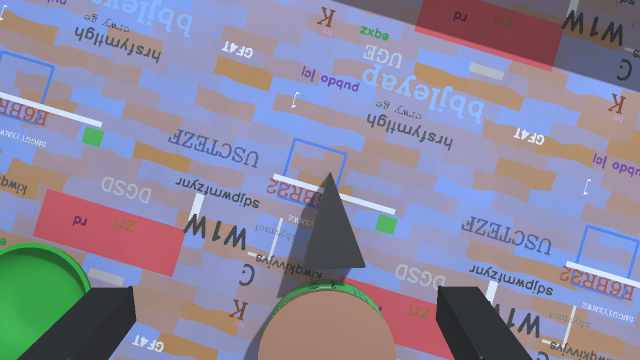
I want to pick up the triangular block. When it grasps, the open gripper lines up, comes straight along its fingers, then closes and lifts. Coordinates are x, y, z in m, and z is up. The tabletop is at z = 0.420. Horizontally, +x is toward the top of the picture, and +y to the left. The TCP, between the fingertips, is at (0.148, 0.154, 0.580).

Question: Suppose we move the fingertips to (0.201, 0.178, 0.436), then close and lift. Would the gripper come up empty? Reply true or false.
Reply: true
